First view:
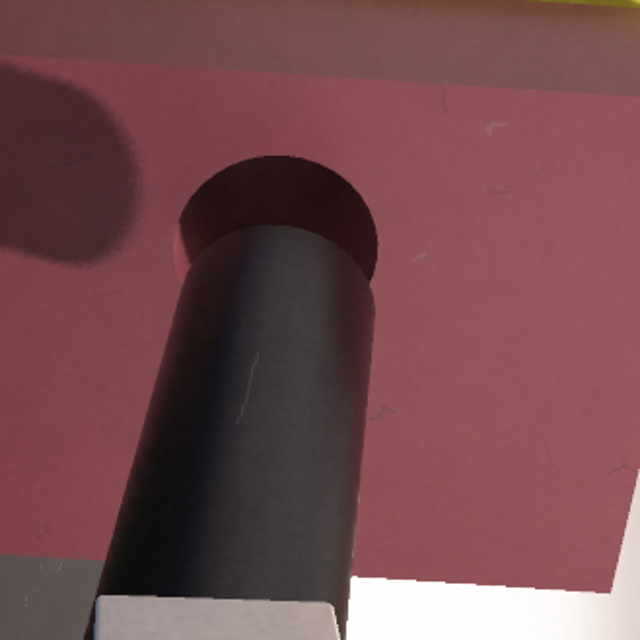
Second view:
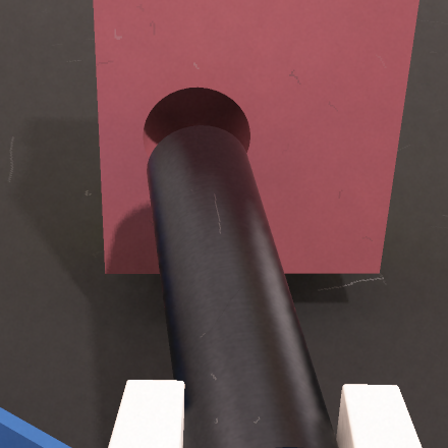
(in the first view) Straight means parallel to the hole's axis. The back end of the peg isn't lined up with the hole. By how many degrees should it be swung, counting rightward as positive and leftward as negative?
+7°
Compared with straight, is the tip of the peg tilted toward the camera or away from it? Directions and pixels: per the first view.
The tip is tilted 5° toward the camera.
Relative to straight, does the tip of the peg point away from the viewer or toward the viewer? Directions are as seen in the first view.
toward
